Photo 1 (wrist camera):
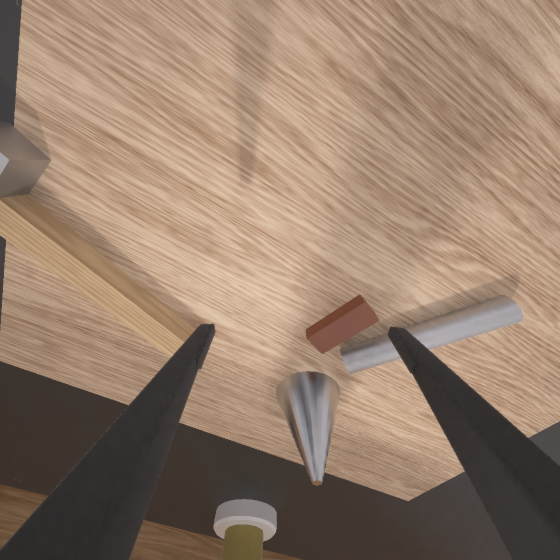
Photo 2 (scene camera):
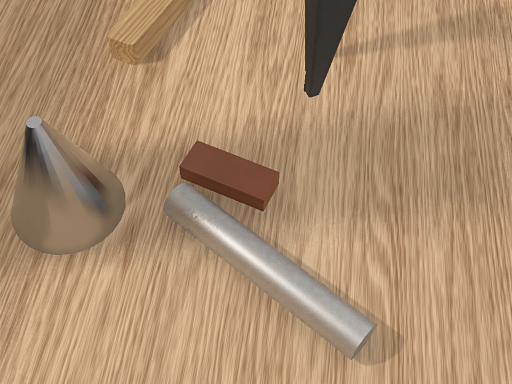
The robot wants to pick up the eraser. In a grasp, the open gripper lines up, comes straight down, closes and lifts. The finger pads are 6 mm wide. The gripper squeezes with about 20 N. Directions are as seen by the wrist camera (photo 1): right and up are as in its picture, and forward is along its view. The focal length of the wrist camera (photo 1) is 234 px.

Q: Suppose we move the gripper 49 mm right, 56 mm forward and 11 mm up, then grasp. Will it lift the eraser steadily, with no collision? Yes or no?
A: No
